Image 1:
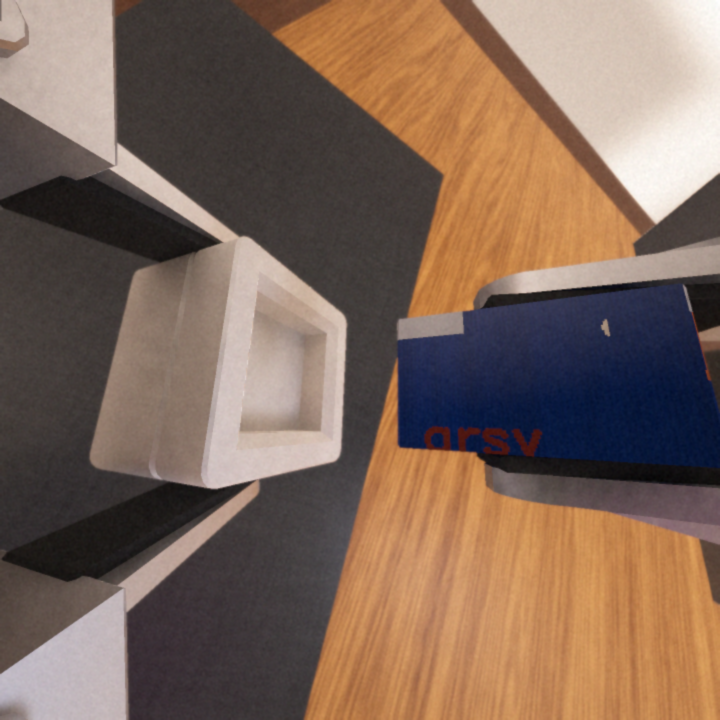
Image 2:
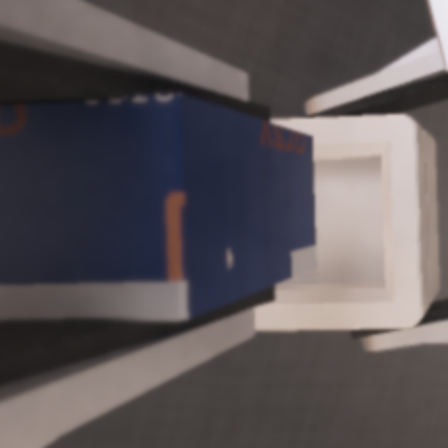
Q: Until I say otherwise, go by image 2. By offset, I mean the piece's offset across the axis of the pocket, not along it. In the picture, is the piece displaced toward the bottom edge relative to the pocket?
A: No
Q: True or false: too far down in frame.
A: False
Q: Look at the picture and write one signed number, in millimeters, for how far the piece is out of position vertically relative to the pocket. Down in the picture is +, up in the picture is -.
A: -3.3 mm
